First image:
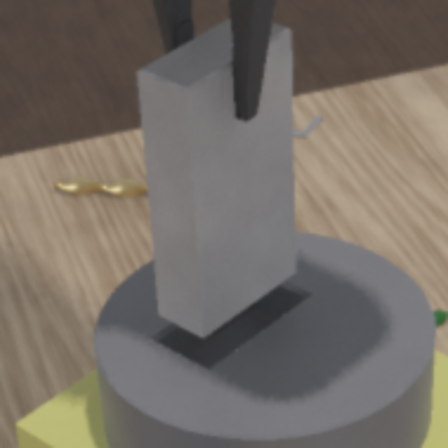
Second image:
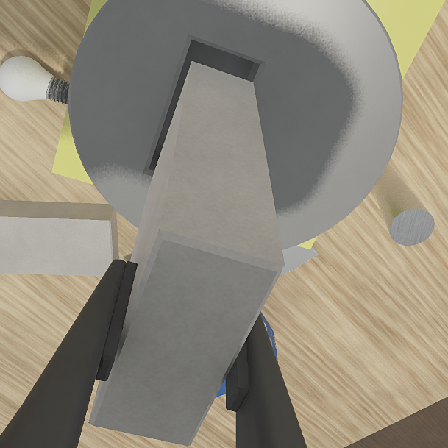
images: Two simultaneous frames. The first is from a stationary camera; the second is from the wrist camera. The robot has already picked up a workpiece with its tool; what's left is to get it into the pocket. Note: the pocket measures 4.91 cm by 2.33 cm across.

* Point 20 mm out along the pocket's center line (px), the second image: (198, 146)
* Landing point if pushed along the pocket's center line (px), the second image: (200, 124)
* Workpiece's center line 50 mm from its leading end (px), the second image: (190, 223)
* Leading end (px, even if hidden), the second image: (198, 135)
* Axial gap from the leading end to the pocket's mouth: 9.1 mm
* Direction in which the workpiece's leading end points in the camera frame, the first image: [0.06, 0.73, 0.69]
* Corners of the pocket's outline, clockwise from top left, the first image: (156, 338), (254, 269), (306, 294), (208, 365)

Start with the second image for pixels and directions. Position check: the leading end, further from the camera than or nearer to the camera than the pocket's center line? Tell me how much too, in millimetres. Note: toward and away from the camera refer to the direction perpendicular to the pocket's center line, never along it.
Further, 1.4 mm

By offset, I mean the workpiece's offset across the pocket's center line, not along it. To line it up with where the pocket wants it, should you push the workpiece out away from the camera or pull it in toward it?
Pull in
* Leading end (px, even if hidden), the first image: (228, 295)
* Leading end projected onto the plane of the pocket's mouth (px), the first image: (229, 318)
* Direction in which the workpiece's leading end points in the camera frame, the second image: [-0.01, -0.46, 0.89]

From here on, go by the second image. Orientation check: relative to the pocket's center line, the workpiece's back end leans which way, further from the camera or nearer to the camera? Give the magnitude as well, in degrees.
0°
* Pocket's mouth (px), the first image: (232, 316)
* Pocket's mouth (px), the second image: (201, 121)
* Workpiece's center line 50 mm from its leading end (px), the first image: (221, 163)
